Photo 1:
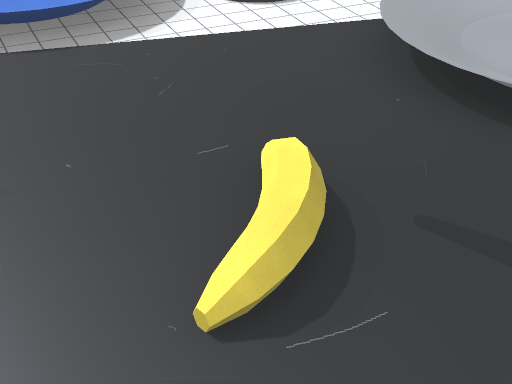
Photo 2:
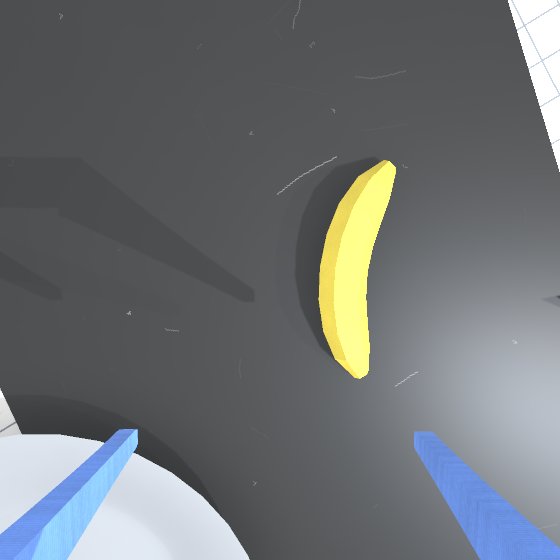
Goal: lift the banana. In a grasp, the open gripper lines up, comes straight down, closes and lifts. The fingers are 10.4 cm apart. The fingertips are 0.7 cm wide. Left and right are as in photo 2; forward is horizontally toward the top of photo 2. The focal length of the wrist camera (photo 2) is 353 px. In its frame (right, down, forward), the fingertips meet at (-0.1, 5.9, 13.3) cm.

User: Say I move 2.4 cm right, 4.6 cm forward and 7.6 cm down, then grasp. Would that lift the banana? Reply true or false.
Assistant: true
